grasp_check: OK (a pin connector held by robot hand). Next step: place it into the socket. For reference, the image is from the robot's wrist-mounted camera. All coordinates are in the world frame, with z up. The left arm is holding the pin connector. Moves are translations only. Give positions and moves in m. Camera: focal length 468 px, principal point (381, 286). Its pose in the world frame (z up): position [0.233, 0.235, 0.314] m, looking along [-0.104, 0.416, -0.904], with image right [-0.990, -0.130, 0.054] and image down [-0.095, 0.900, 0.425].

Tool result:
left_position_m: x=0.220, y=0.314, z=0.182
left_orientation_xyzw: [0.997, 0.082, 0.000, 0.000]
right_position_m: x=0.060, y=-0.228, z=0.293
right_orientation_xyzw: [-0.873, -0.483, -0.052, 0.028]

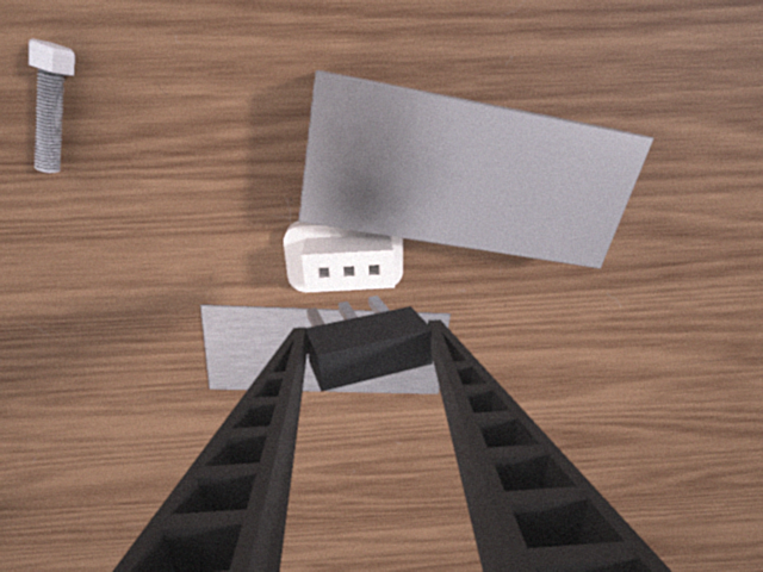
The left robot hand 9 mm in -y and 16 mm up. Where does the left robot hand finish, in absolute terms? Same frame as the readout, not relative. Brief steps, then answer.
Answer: Now at x=0.220, y=0.314, z=0.182
Move by x=0.000, y=-0.009, z=0.016
x: 0.220 + 0.000 = 0.220
y: 0.314 - 0.009 = 0.305
z: 0.182 + 0.016 = 0.198
Final answer: x=0.220, y=0.305, z=0.198
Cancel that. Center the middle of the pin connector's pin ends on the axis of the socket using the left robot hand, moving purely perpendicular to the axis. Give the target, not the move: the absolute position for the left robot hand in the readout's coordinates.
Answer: x=0.218, y=0.320, z=0.182
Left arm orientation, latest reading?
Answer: [0.997, 0.082, 0.000, 0.000]
